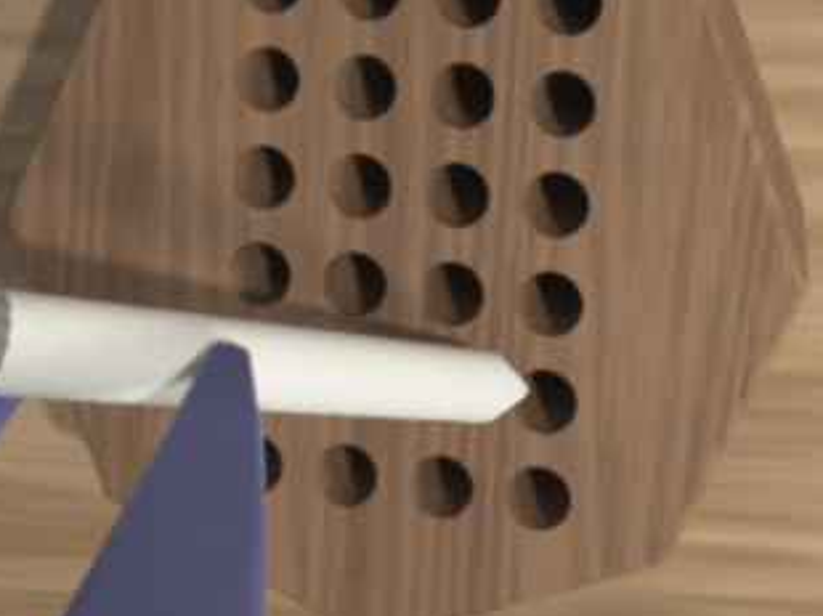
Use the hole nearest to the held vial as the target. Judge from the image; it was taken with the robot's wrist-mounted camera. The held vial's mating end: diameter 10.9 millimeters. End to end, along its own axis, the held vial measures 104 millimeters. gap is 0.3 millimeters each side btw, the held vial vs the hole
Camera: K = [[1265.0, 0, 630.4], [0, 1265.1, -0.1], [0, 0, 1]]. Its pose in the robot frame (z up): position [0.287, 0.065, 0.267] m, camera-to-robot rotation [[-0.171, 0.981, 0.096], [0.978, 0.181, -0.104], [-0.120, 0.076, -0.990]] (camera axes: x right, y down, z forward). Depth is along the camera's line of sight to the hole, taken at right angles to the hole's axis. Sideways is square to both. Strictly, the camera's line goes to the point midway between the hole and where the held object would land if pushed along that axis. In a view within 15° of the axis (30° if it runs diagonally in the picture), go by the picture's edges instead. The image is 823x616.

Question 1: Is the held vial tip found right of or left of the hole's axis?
left
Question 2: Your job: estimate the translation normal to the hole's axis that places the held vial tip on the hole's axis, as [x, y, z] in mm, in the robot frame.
[3.7, 3.6, 0.0]
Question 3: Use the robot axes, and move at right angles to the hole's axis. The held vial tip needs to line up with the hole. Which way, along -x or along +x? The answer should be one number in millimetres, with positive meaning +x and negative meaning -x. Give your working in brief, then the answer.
Move right ≈ 4.5 mm, along [0.29, 0.96, 0.00]
Move farther from the camera ≈ 2.5 mm, along [0.96, -0.29, 0.00]
x: 4.5 × 0.29 + 2.5 × 0.96 = 3.7 mm
=> 3.7
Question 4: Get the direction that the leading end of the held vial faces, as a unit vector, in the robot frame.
[0.28, 0.49, -0.83]
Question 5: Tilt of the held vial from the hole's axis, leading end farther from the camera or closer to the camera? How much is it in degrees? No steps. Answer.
farther, 9 degrees
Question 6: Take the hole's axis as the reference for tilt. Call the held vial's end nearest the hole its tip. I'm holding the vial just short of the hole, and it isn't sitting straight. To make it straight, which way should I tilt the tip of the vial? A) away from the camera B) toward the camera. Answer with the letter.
B
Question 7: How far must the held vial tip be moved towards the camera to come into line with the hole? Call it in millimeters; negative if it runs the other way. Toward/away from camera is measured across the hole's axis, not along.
-2.5
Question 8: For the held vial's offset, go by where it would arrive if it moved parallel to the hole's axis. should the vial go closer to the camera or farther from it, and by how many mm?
farther from the camera, 2.5 mm
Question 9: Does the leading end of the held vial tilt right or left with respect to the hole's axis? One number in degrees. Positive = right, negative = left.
33
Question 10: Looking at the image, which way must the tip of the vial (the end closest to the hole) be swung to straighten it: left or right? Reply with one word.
left
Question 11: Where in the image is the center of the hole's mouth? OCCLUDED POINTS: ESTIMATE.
(544, 402)
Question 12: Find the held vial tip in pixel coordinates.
(520, 389)
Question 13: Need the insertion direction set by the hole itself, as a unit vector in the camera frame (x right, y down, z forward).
[0.12, -0.08, 0.99]
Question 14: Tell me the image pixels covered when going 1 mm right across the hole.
5.9
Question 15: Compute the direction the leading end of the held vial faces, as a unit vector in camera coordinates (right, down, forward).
[0.53, 0.30, 0.79]
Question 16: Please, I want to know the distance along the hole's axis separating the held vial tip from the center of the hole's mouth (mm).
5.7 mm
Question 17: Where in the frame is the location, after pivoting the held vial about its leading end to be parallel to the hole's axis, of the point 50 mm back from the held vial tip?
(438, 540)
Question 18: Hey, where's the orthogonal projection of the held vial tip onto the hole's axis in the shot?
(537, 415)
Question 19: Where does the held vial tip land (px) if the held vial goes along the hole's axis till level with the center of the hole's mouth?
(527, 376)
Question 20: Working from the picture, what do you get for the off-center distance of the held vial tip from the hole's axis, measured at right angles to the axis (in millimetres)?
5.2 mm
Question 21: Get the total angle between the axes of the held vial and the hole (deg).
34 degrees
